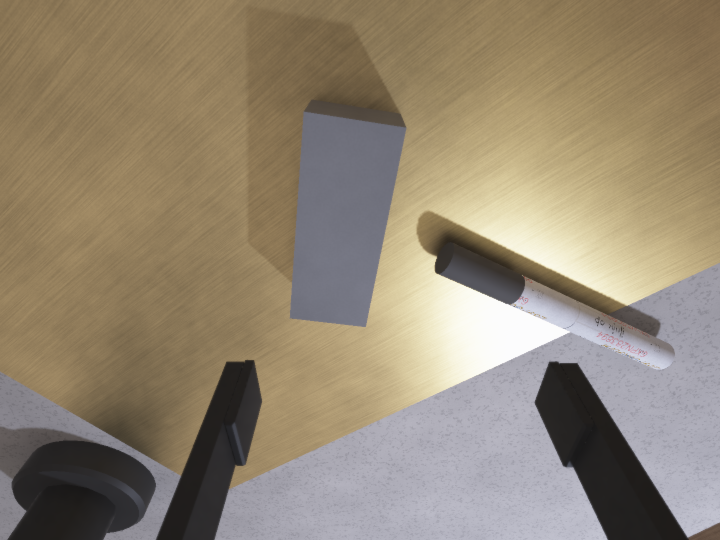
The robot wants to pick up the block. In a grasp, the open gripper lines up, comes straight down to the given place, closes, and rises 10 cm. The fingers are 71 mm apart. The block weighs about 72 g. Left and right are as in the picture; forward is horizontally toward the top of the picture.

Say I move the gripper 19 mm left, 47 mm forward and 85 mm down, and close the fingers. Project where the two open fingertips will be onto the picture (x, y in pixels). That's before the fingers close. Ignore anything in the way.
(242, 116) and (433, 117)

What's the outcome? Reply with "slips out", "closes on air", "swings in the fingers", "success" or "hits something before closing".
success

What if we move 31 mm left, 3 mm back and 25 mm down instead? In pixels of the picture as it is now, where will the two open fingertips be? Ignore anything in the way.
(177, 323) and (406, 324)

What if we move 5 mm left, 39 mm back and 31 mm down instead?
(278, 387) and (469, 388)
